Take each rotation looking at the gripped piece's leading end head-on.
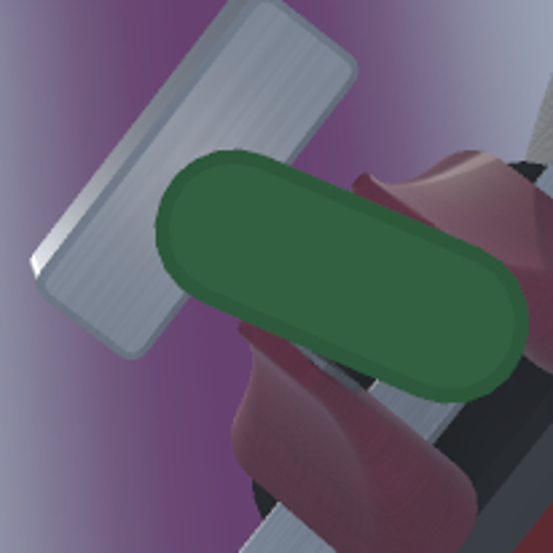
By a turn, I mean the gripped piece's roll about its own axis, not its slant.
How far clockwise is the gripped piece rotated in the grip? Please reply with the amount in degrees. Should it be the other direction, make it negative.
-16
